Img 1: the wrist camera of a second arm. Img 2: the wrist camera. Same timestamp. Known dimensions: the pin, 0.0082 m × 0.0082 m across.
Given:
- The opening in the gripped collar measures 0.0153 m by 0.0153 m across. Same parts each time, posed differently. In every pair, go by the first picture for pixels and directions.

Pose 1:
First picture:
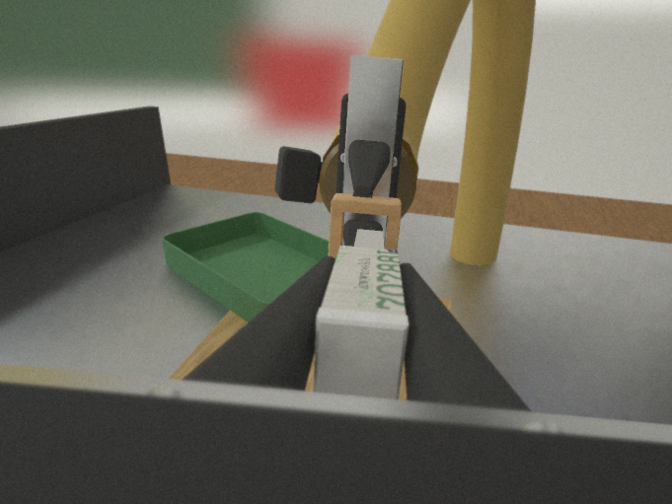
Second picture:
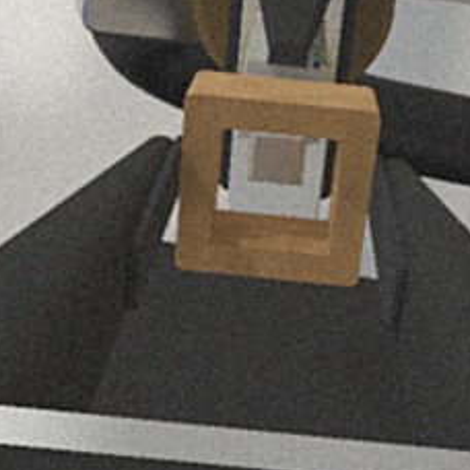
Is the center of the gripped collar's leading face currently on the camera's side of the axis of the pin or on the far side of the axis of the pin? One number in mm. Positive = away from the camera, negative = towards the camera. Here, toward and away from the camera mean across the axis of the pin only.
0
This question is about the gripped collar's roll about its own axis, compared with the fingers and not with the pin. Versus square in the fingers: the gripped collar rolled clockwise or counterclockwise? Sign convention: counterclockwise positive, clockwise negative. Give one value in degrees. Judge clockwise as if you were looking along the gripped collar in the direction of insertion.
0

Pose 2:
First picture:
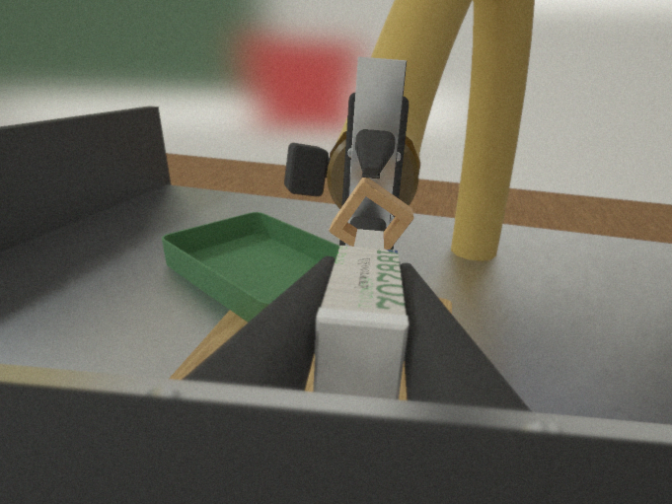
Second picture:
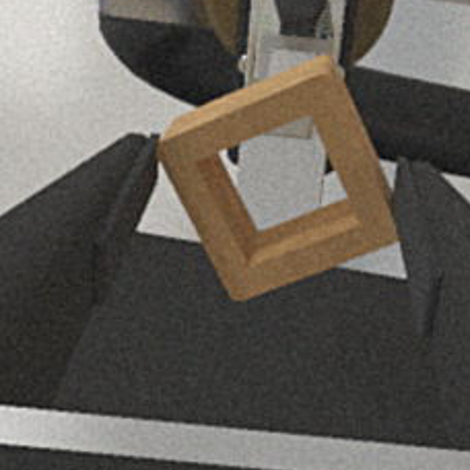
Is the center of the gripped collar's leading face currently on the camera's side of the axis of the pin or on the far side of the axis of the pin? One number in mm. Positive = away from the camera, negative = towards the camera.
0
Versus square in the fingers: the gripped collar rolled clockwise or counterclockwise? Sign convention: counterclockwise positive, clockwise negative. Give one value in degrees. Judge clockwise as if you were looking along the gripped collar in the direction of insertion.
+30
